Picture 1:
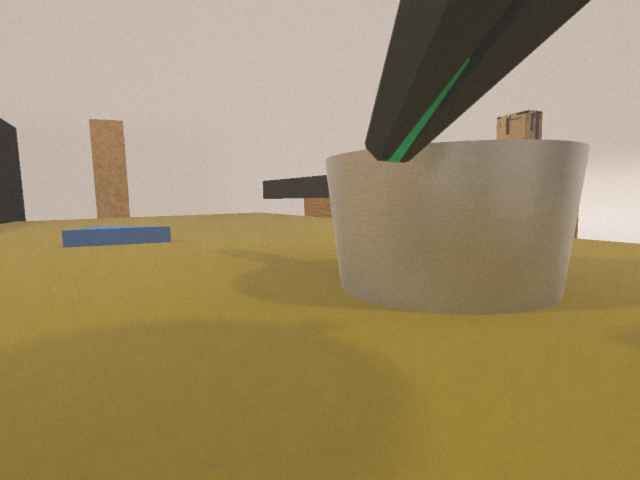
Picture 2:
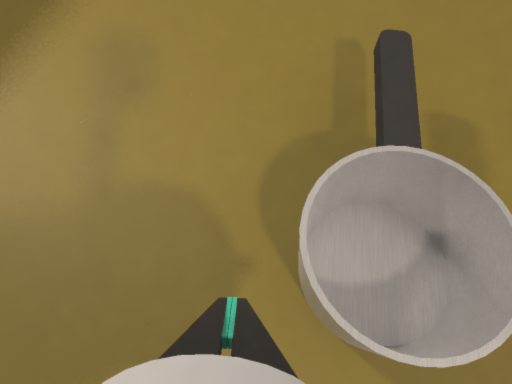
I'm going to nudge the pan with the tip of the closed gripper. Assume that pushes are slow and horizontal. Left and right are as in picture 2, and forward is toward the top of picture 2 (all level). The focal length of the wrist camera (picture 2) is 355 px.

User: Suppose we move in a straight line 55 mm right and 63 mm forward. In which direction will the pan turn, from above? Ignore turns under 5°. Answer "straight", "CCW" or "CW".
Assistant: CW

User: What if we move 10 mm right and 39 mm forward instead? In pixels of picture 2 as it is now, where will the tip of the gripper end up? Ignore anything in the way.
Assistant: (252, 226)

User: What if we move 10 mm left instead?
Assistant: (211, 302)

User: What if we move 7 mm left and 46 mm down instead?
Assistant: (224, 313)

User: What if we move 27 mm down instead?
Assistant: (234, 309)
